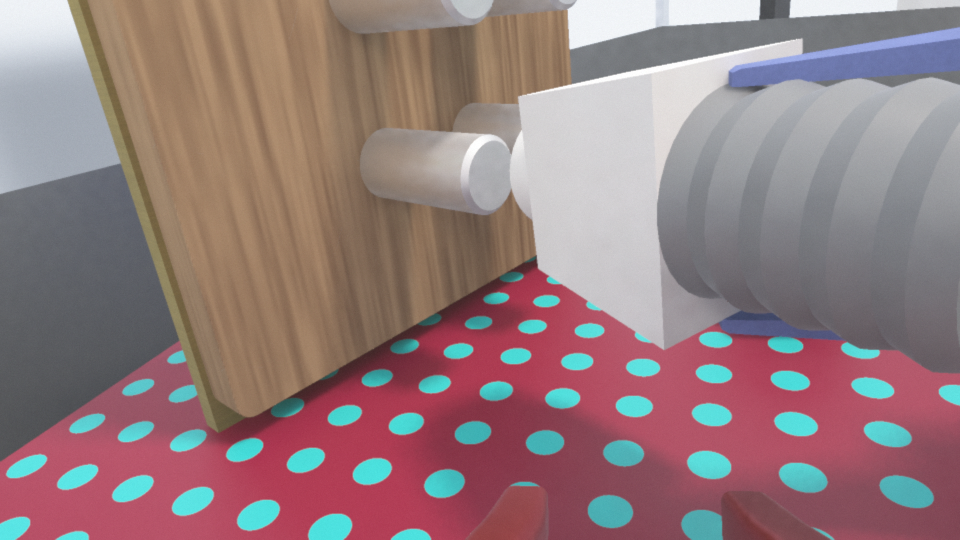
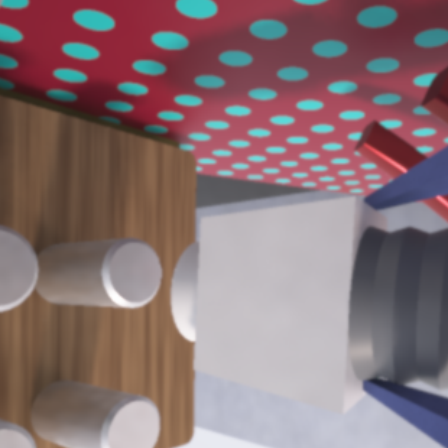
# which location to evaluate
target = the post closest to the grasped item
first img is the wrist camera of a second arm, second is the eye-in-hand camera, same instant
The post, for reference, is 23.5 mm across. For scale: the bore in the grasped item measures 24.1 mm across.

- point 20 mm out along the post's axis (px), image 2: x=175, y=272
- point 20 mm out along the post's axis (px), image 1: x=547, y=182
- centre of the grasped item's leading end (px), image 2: x=199, y=291
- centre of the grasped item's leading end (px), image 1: x=558, y=166
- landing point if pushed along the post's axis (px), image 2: x=145, y=290
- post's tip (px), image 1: x=492, y=175
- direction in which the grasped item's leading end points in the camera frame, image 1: [-0.54, -0.23, 0.81]
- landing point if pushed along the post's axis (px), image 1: x=481, y=159
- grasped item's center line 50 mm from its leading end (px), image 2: x=357, y=302
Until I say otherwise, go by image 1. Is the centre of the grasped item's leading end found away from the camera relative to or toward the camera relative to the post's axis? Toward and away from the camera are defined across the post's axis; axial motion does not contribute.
toward
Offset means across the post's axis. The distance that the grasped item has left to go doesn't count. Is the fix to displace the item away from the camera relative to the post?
Yes
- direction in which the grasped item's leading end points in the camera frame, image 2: [-0.93, -0.06, 0.36]
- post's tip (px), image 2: x=136, y=272
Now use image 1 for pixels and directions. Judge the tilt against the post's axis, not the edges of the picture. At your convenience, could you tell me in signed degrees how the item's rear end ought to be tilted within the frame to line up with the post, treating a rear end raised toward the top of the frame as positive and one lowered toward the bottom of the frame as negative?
+2°
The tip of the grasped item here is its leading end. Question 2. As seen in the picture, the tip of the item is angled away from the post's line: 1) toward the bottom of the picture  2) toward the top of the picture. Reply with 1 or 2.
2
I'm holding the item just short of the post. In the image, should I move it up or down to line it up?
down
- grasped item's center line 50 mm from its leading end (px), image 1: x=720, y=191
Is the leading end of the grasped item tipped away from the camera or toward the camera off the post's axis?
away
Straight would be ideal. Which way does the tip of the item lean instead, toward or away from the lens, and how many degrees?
Away from the lens, 16°
